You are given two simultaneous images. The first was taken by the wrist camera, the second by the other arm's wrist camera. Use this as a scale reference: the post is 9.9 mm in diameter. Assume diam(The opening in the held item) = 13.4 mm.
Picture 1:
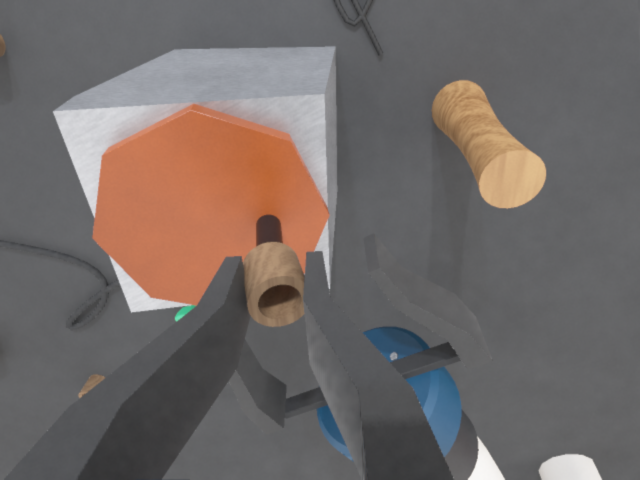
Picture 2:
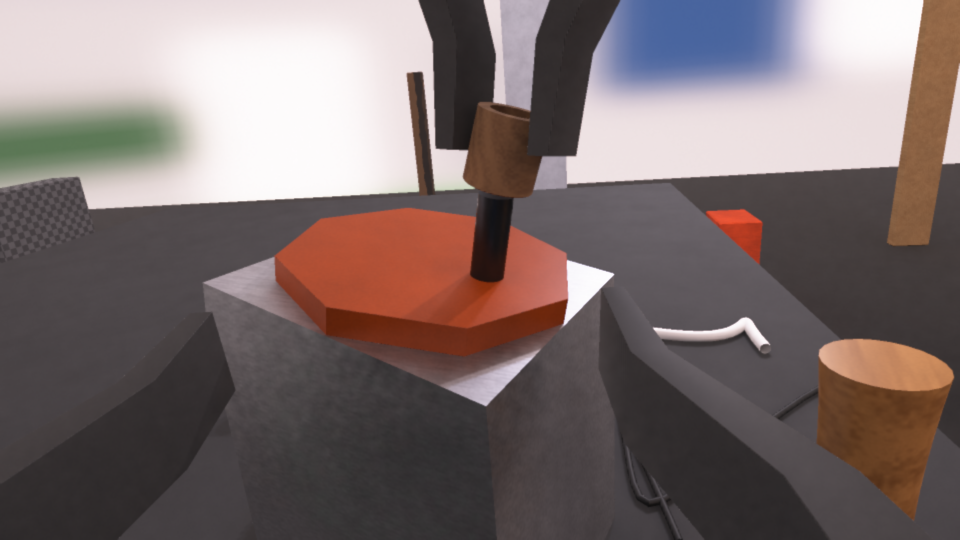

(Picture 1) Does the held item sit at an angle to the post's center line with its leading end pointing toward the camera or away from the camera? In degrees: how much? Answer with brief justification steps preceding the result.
If it were straight, the held item would be seen about 37° from end-on
It's seen about 35° from end-on
Its back end leans 37 - 35 = 2° toward the camera, so its leading end points away from the camera
So: away, 2 degrees
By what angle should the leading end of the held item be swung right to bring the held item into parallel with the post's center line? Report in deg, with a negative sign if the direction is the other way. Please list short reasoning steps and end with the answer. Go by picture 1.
Leading end at [270, 265]
10 mm back along its center line: [275, 283]
If it were straight, that would be at [271, 284]
The difference has a component of 3.4 px right
At about 3.11 px/mm, that's 3.4 / 3.11 = 1.1 mm
Its back end leans asin(1.1 / 10) = 6° that way, so its leading end points left
So: 6
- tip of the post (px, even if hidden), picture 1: [270, 261]
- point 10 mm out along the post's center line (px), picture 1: [271, 279]
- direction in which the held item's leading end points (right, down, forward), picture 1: [-0.26, -0.49, 0.83]
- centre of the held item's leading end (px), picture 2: [497, 185]
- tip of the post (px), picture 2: [496, 194]
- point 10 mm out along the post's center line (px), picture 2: [500, 157]
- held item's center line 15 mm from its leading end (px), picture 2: [510, 130]
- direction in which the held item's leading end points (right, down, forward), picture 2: [-0.22, 0.88, 0.41]
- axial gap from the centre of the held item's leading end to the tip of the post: 2.5 mm
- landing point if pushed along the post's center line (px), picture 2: [496, 194]
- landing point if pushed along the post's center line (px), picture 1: [270, 261]
